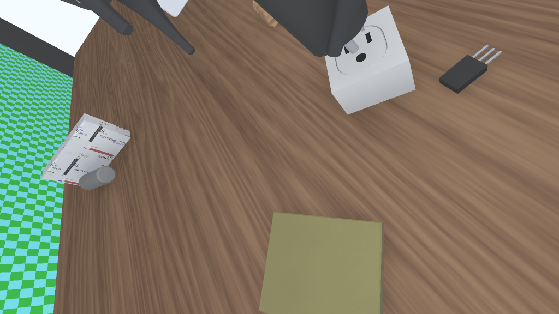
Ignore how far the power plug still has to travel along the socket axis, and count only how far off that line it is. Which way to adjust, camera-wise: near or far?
Far.
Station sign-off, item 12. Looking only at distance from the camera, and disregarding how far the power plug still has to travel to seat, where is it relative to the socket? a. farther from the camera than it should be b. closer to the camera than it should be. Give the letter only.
b
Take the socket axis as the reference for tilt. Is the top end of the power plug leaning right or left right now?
Left
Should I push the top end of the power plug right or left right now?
Right
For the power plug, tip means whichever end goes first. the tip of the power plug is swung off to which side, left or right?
right
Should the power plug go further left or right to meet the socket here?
right
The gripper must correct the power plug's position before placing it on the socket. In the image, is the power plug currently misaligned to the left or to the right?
To the left
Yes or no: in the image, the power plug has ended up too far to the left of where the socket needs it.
Yes
